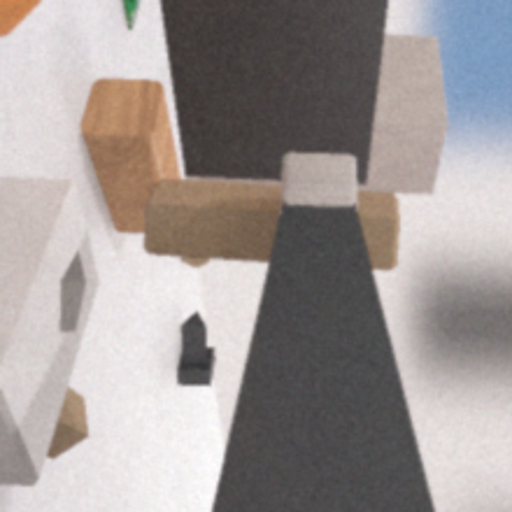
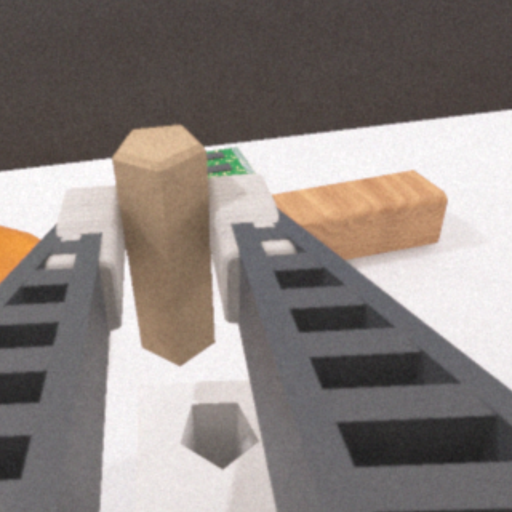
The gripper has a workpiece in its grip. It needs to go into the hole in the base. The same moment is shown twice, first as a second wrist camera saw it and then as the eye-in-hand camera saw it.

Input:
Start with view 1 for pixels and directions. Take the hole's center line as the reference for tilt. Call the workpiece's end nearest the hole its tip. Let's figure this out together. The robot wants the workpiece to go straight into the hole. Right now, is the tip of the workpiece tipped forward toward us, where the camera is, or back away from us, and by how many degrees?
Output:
Back away from us, 2 degrees.
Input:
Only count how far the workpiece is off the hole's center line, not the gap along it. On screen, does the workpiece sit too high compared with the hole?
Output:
Yes
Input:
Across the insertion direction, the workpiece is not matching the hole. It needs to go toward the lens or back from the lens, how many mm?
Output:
Toward the lens, 2.8 mm.
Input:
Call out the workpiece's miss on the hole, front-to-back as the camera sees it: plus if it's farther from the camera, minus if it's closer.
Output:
+2.8 mm
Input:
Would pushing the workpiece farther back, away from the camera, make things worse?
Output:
Yes
